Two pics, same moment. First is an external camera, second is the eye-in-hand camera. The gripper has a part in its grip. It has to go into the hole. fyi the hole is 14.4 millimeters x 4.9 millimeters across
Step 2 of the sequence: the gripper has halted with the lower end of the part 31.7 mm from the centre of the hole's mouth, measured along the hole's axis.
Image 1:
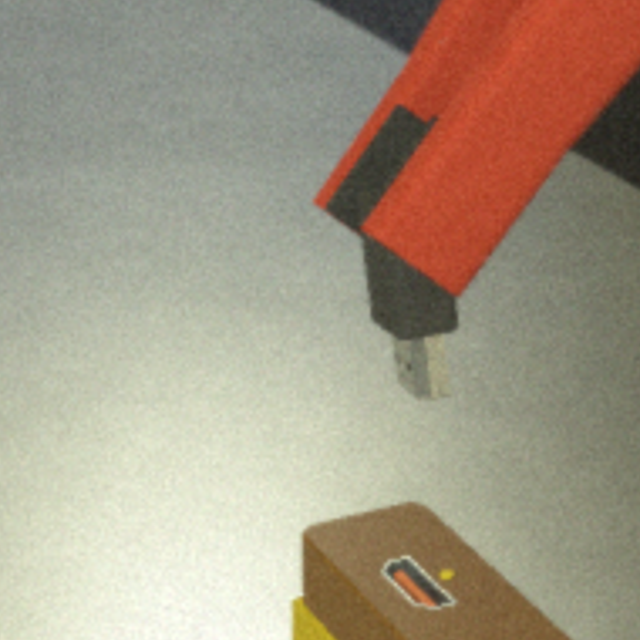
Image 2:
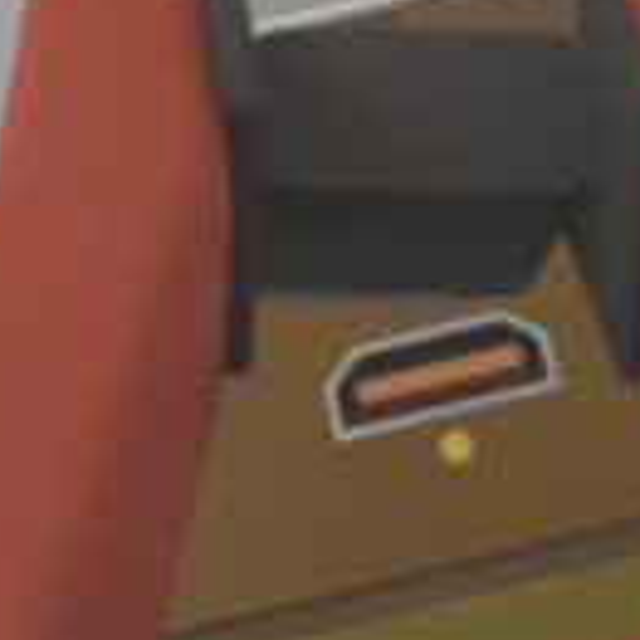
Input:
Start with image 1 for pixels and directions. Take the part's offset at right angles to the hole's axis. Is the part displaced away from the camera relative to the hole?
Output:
No

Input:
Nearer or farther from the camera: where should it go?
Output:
farther

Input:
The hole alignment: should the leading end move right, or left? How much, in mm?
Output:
1 mm left

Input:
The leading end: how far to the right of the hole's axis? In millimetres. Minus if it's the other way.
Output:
1

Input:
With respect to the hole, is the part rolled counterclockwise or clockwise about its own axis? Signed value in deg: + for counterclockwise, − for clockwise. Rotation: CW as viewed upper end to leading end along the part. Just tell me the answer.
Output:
-12

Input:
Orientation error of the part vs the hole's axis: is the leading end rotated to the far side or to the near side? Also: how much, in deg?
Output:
13° to the near side

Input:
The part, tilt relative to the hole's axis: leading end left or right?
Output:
right

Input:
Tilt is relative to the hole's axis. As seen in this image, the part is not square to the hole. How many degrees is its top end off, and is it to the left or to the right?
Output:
7 degrees, to the left

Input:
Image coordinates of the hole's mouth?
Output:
(414,584)

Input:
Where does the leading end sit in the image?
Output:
(422,389)

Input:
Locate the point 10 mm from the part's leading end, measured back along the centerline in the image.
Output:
(413,319)

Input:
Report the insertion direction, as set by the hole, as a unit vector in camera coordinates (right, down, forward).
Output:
[0.00, 0.90, 0.43]

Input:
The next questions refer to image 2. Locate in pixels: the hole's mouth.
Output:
(437,371)

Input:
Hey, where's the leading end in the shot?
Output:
(358,269)

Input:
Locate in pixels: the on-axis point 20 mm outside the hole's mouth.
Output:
(404,304)

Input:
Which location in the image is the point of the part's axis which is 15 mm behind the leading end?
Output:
(390,186)

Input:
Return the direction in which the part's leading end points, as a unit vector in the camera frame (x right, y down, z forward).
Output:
[-0.03, 0.45, 0.89]

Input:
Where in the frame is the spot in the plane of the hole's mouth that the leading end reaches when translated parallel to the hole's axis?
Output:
(417,380)

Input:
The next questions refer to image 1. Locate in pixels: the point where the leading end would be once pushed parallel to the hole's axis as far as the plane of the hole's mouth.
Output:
(421,588)

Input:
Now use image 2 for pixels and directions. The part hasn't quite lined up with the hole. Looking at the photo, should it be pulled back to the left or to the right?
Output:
It should be pulled back to the right.
